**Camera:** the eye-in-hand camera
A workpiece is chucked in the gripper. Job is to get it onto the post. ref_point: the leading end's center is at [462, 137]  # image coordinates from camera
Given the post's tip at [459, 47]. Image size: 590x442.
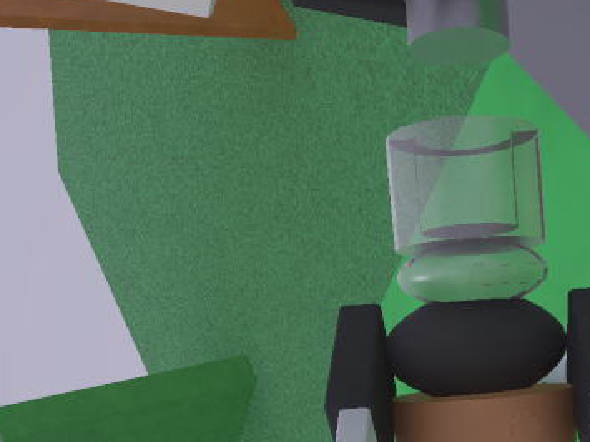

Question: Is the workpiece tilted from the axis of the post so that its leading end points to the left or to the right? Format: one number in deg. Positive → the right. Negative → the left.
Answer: -1
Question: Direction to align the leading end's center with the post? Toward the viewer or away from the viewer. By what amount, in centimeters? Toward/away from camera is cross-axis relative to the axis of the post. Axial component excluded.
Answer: 0.46 cm toward
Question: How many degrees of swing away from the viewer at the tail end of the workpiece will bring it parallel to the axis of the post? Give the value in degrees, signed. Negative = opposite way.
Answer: 0
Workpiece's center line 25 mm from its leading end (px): [472, 264]
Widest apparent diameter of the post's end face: 101 px
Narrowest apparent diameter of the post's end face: 39 px
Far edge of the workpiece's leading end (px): [463, 155]
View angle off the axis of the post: 70°
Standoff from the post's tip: 1.53 cm
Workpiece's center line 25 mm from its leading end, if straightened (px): [471, 264]
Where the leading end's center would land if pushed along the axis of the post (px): [456, 57]
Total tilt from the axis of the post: 1°
